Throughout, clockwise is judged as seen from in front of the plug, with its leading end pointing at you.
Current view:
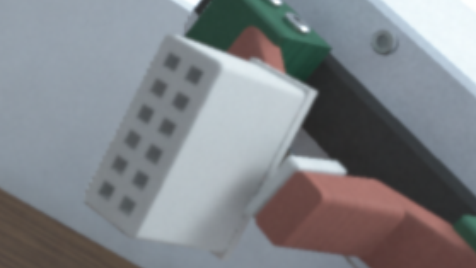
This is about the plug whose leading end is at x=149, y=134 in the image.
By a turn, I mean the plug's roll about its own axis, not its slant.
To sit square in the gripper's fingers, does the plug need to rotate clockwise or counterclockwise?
Clockwise
